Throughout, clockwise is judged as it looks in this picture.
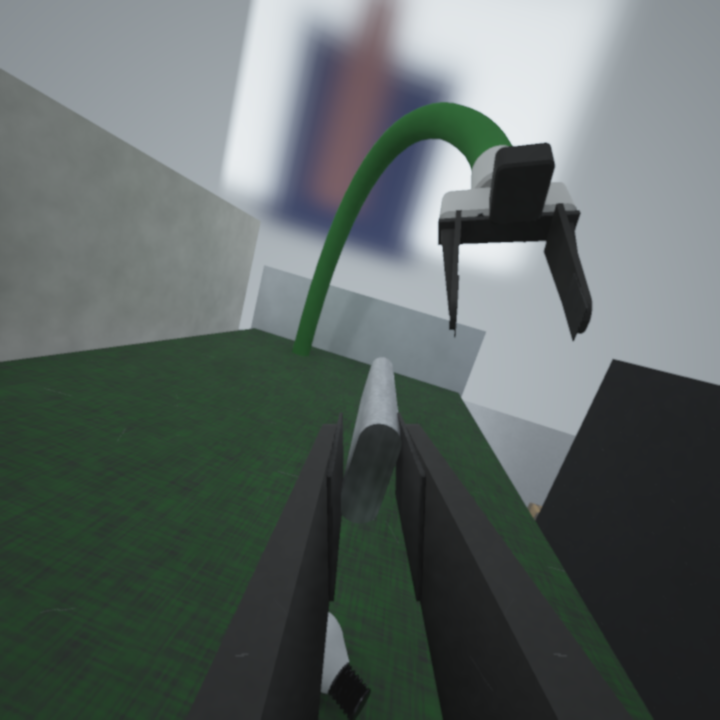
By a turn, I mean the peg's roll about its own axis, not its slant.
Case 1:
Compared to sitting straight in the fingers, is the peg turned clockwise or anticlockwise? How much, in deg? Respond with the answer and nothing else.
16.2° clockwise
